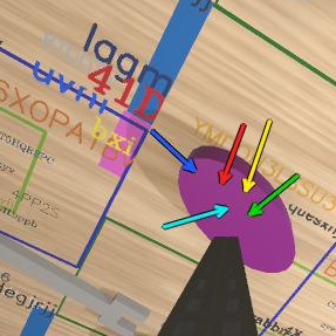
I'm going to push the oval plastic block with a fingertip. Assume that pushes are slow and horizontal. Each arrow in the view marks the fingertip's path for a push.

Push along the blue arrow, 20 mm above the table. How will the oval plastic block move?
It slides along with almost no turn.
